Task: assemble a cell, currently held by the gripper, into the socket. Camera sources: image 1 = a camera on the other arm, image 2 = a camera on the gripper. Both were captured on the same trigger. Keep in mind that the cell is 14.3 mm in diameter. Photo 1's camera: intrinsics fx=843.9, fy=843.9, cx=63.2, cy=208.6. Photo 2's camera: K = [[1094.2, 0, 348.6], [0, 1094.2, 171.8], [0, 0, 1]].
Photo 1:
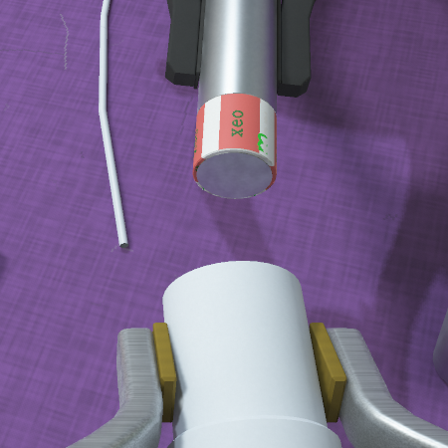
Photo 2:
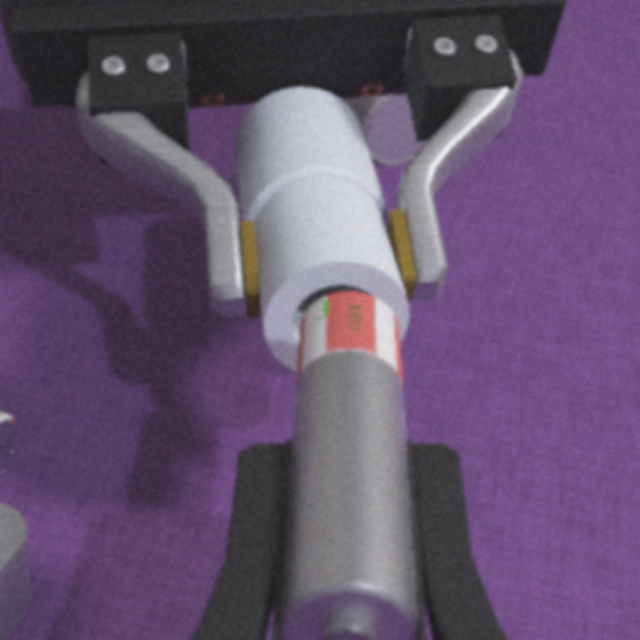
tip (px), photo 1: [234, 176]
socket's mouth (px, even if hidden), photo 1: [231, 296]
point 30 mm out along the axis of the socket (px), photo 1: [213, 161]
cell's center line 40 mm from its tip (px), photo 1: [240, 17]
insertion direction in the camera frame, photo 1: [0.00, 0.82, -0.58]
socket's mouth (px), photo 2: [337, 321]
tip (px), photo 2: [349, 331]
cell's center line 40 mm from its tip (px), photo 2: [349, 555]
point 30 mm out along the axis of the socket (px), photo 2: [366, 455]
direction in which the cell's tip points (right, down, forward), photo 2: [0.00, -0.49, 0.87]
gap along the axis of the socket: 17.3 mm
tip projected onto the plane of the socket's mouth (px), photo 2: [333, 262]
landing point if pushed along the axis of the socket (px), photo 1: [246, 260]
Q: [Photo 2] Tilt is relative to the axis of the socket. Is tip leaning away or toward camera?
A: away
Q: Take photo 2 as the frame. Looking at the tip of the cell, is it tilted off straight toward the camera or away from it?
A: Away
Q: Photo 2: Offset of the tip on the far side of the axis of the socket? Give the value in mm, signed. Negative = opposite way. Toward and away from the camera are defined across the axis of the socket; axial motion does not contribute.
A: -11.7
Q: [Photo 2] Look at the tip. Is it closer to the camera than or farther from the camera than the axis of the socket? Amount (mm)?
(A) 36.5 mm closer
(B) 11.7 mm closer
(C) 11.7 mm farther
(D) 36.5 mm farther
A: B
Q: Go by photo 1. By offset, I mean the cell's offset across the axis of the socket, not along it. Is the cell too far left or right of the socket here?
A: right
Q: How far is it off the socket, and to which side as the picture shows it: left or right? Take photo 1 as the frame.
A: 3.3 mm to the right
